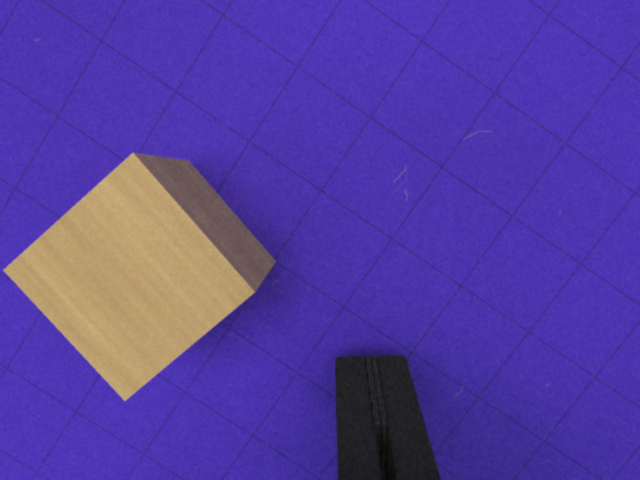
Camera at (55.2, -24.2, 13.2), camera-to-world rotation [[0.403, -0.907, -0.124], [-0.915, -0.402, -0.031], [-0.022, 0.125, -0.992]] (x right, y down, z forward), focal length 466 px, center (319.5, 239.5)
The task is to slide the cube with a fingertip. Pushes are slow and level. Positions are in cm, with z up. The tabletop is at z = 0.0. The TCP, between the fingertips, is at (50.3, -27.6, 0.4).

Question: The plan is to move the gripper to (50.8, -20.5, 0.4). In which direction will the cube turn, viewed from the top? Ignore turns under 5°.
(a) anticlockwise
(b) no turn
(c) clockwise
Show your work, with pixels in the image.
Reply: The push goes from (370, 386) to (146, 271).
In the image, it goes mostly left.
The center of mass is at (161, 265). Projected to the push's height, it's at (179, 255).
The push's line passes below the center of mass.
Pushing left, below the center of mass, turns it clockwise.
Answer: c
